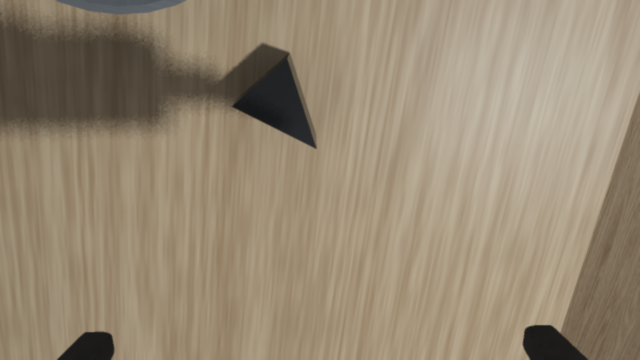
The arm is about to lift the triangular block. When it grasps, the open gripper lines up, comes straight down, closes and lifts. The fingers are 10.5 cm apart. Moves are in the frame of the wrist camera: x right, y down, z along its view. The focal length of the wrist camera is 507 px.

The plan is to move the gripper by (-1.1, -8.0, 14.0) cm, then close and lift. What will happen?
It's held firmly, and lifts cleanly.

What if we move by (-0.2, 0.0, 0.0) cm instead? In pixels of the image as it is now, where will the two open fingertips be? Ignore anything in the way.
(105, 343) and (514, 337)

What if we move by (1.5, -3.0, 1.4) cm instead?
(186, 220) and (556, 215)

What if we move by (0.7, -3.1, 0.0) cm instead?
(140, 222) and (550, 216)

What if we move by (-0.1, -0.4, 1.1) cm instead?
(126, 315) and (503, 309)
